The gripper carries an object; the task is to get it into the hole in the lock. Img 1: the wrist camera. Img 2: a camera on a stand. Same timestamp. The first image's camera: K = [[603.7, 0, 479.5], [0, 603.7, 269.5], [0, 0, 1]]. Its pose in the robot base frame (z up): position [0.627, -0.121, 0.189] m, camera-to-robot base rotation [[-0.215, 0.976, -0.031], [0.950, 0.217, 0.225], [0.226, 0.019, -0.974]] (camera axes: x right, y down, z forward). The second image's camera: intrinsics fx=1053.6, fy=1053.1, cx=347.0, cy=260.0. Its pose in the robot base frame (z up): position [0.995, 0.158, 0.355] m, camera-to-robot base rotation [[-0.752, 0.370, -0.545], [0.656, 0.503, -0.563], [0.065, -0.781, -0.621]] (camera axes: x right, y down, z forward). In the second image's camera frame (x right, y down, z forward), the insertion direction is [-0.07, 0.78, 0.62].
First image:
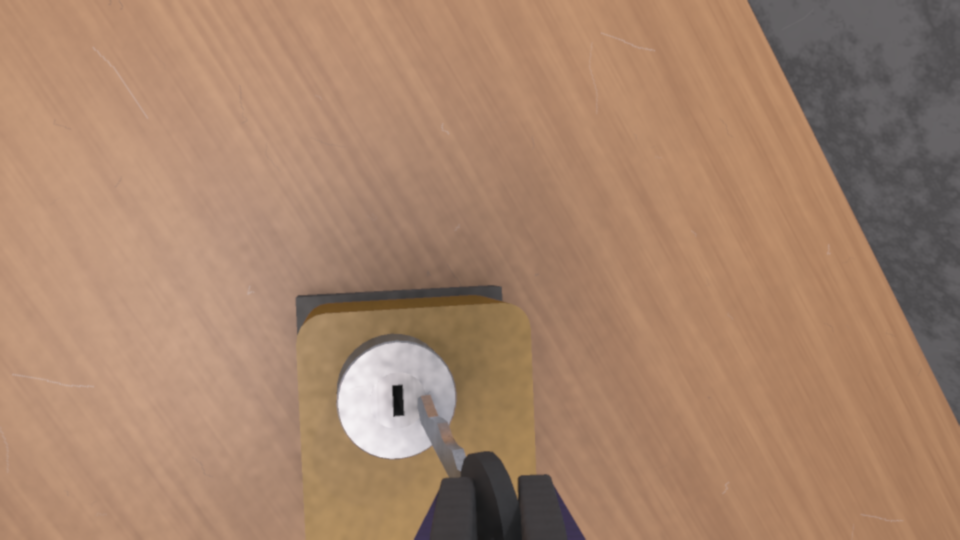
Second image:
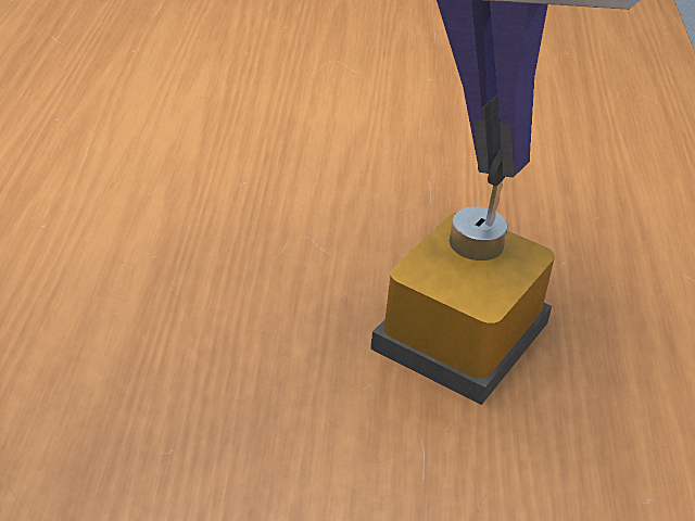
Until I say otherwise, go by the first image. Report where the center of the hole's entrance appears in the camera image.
(398, 400)

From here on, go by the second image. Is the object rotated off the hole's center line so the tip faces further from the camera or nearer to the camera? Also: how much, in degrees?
14° further

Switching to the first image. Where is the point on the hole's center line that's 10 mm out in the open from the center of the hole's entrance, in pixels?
(402, 411)

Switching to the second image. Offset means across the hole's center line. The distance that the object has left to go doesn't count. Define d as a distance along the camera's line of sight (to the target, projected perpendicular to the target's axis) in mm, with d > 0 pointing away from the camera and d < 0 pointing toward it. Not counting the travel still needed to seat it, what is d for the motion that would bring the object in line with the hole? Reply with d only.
2.5

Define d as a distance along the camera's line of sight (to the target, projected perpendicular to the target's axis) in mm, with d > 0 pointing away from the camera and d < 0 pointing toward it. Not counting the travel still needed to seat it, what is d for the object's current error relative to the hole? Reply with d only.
-2.5

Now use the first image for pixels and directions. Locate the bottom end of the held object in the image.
(422, 402)

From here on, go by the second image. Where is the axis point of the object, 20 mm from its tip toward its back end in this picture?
(495, 197)

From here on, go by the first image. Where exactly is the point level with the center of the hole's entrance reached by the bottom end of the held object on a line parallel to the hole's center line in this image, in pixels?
(421, 400)

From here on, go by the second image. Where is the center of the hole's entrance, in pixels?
(480, 222)

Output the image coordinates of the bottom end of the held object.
(489, 224)

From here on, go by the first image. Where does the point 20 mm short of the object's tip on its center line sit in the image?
(447, 446)

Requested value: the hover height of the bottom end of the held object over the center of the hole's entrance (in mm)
1.6

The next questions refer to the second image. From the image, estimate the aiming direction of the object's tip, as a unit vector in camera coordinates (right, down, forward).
[-0.03, 0.61, 0.80]

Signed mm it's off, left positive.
-4.7 mm

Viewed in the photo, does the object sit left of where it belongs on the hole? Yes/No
No

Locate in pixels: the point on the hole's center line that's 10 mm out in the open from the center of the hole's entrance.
(483, 206)

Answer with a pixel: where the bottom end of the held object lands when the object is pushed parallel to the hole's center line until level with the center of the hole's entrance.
(489, 227)
